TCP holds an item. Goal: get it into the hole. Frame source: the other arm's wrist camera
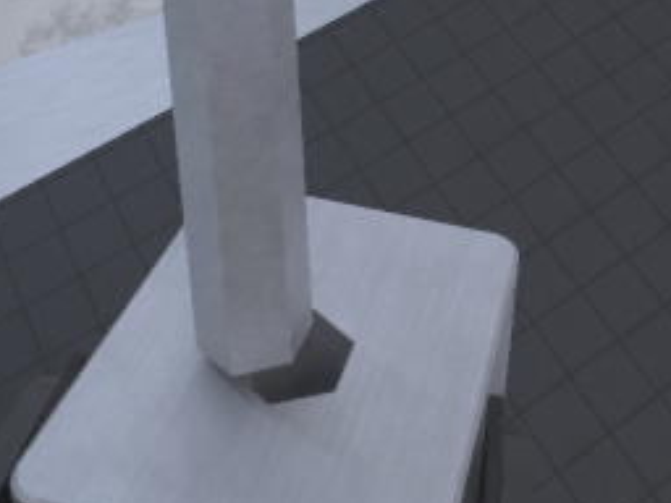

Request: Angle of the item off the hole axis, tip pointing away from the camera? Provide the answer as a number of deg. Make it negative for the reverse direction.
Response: -5.0

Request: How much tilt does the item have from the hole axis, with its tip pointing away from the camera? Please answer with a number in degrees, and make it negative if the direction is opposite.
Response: -5.0

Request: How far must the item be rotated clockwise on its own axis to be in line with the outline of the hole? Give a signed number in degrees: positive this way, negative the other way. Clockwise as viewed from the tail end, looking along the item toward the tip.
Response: -0.3
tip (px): [255, 334]

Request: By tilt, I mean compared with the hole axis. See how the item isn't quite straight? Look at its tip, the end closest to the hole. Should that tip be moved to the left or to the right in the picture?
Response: Left
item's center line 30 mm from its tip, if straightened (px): [253, 91]

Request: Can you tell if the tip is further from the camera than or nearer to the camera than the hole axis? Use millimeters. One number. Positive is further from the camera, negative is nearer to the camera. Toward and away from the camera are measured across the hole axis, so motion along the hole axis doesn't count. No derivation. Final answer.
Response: 2
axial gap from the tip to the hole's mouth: 2 mm

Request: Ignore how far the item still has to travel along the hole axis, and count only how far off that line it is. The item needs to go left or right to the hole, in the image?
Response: Right

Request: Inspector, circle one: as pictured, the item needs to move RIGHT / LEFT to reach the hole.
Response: Right
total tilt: 6.0°
